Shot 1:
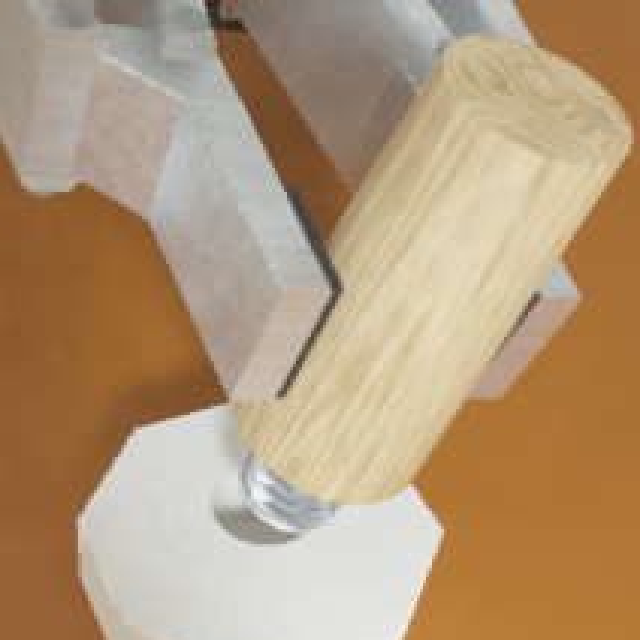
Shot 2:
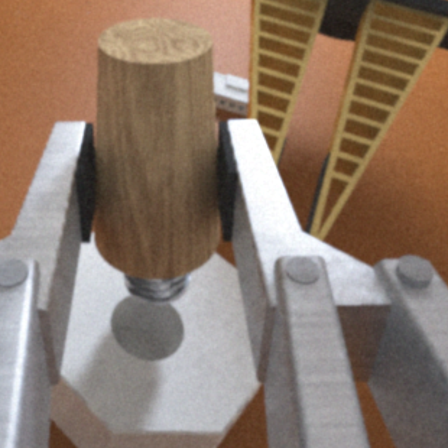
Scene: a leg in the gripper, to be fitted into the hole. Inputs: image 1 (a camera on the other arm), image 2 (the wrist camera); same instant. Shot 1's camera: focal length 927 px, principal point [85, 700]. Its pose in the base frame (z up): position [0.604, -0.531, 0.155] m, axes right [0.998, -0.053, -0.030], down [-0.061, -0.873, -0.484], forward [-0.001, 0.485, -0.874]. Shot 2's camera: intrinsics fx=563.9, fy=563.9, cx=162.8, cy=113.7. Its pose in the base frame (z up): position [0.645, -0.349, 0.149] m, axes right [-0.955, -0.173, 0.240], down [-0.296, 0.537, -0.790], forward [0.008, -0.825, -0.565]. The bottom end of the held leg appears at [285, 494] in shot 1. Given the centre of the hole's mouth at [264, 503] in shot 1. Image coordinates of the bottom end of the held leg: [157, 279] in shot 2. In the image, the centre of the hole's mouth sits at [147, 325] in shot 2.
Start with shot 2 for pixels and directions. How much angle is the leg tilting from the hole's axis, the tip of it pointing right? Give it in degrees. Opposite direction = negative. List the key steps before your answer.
Tip at [157, 279]
50 mm back along its center line: [155, 89]
If it were straight, that would be at [221, 107]
The difference has a component of 68.7 px left
At about 5.43 px/mm, that's 68.7 / 5.43 = 12.7 mm
Its back end leans asin(12.7 / 50) = 15° that way, so its tip points right
Answer: 15
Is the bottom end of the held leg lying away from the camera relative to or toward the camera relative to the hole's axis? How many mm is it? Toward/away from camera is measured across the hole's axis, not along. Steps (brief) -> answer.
Shot 2: tip at [157, 279], hole at [147, 325]
Shot 1: tip at [285, 494], hole at [264, 503]
Let g be the gap along the axis, d the offset away from shot 2's camera, and s the offset to the right in shot 2
s ≈ -1.7 mm
In shot 2 it looks 10.0 mm out along the axis: 0.58 g + 0.81 d + 0.01 s = 10.0
In shot 1 it looks 2.0 mm out along the axis: 0.66 g - 0.73 d - 0.14 s = 2.0
Solving: g = 9.1 mm, d = 5.8 mm
Answer: Away, 5.8 mm
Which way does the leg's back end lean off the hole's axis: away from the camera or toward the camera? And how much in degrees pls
Away, 1°
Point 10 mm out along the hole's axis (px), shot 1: [273, 460]
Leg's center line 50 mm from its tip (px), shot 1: [477, 193]
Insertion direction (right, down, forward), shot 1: [0.03, 0.48, 0.87]
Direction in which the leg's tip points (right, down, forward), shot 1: [-0.22, 0.45, 0.87]
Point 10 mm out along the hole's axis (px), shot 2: [157, 299]
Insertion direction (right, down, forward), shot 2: [-0.24, 0.79, 0.56]
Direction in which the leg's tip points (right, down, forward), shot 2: [0.00, 0.86, 0.51]
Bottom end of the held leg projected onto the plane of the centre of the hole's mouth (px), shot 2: [148, 302]
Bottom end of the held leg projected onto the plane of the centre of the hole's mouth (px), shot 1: [276, 531]
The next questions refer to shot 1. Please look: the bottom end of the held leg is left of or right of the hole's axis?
Right
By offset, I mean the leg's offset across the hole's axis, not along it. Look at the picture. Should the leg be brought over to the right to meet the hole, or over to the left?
left
